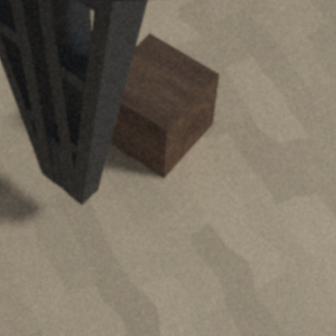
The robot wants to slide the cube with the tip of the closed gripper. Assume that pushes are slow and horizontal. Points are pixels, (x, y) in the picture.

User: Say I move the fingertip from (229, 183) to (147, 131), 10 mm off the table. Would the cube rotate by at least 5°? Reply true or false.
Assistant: true
